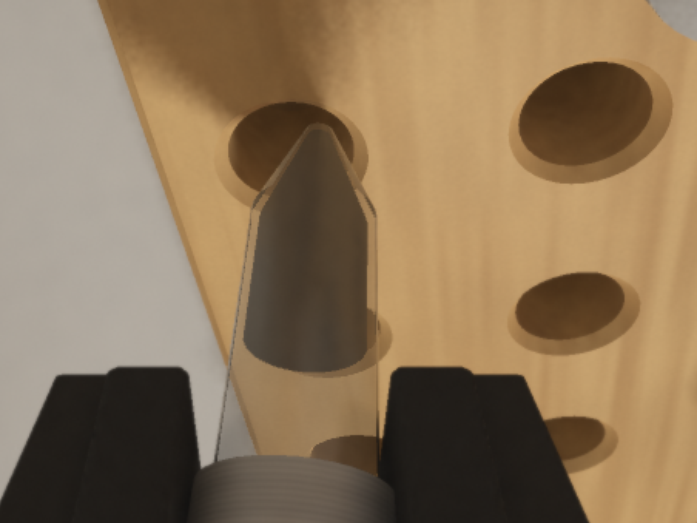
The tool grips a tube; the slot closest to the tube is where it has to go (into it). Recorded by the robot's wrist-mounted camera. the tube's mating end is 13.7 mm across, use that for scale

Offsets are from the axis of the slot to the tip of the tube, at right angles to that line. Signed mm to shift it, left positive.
3.6 mm
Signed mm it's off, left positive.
-3.6 mm
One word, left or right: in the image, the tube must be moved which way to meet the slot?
left
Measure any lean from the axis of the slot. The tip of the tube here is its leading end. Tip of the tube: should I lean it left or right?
Left.
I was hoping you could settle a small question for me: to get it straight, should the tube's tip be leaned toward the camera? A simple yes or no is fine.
No
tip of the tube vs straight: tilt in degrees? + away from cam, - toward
-9°
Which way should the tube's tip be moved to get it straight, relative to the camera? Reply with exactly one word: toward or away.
away
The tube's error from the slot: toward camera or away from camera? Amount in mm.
Toward camera, 5.3 mm.
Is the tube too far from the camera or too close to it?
Too close to the camera, by 5.3 mm.
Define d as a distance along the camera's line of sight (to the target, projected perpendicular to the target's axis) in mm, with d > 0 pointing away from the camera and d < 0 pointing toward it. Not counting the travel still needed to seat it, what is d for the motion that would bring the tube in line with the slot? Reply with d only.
5.3
